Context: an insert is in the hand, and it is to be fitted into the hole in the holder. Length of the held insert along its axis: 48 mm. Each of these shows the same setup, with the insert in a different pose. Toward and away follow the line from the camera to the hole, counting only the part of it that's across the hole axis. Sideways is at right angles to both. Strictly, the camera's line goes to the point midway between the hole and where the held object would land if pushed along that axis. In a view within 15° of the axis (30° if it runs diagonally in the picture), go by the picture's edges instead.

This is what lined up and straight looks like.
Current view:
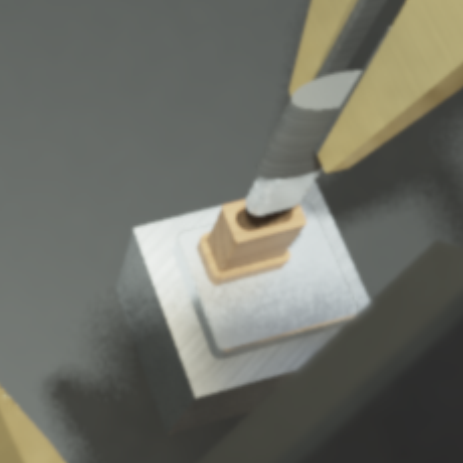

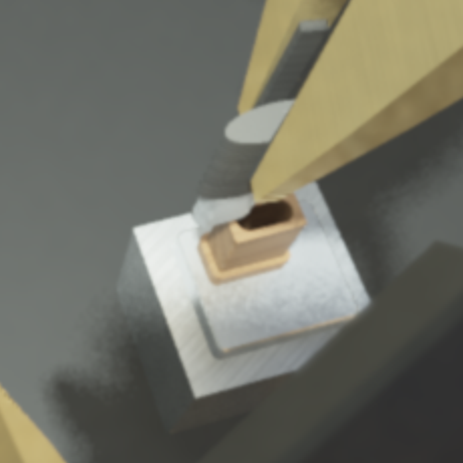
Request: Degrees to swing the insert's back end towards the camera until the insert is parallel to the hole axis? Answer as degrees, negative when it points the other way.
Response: -5
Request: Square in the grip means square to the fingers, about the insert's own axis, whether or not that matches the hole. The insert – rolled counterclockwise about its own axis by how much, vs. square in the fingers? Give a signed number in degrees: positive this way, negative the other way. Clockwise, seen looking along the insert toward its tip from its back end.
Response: 11
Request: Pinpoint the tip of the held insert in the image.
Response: (219, 212)

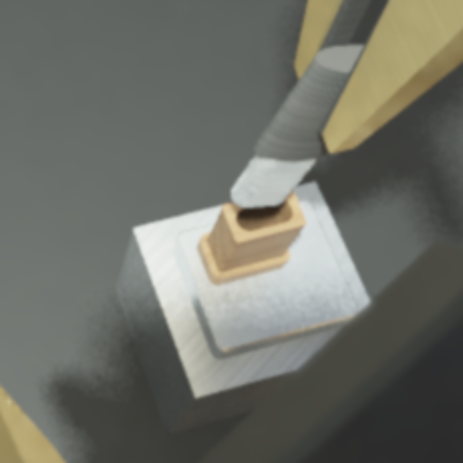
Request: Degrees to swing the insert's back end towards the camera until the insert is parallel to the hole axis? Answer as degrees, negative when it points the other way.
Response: 13
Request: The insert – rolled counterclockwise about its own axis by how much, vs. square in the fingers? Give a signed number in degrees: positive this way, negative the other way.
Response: -1
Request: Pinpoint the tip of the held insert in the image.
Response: (256, 196)
